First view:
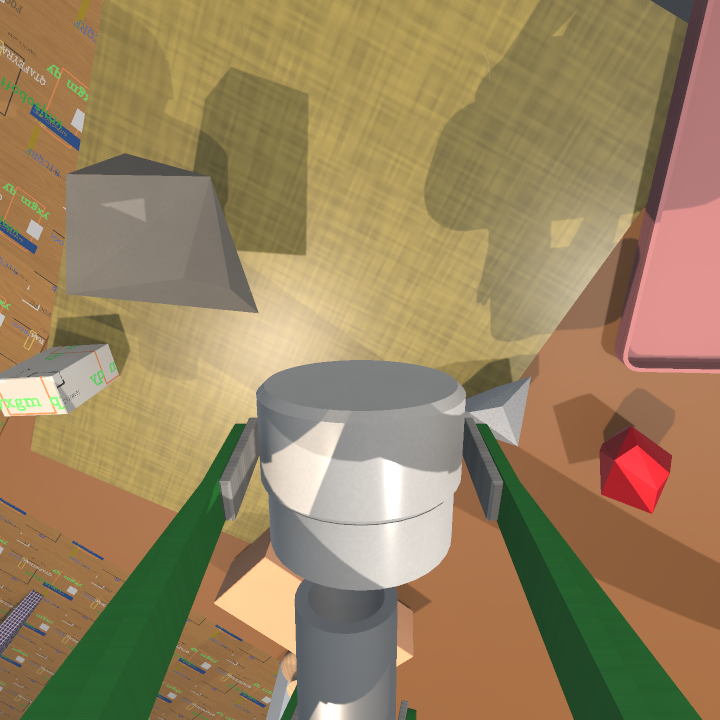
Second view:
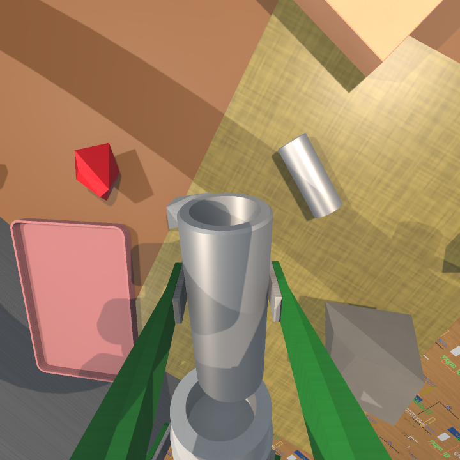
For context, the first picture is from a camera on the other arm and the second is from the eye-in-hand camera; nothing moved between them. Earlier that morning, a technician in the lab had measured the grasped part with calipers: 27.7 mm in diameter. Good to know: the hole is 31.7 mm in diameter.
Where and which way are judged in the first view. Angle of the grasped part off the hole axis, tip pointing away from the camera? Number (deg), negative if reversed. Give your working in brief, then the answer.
Tip at [346, 594]
30 mm back along its center line: [347, 689]
If it were straight, that would be at [347, 684]
The difference has a component of 5.7 px towards the camera
At about 3.3 px/mm, that's 5.7 / 3.3 = 1.7 mm
Its tail end leans asin(1.7 / 30) = 3° that way, so its tip points away from the camera
Answer: 3
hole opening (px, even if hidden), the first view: [360, 526]
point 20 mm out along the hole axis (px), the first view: [360, 593]
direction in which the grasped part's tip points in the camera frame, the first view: [0.00, -0.98, -0.17]
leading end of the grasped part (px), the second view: [230, 368]
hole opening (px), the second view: [221, 402]
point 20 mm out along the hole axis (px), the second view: [220, 372]
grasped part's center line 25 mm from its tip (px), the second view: [228, 326]
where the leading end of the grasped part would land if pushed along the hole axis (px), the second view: [230, 401]
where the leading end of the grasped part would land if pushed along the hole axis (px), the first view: [345, 523]
